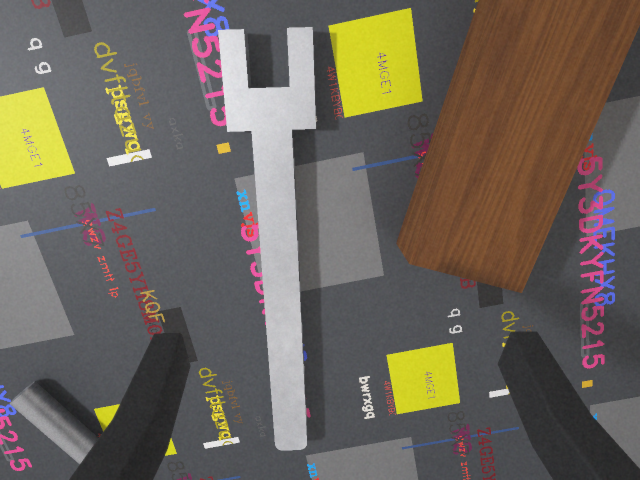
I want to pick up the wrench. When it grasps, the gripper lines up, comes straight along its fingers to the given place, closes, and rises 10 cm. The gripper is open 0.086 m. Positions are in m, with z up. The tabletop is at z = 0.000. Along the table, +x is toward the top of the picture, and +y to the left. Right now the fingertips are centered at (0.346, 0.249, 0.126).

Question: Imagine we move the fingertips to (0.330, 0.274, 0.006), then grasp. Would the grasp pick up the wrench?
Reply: Yes
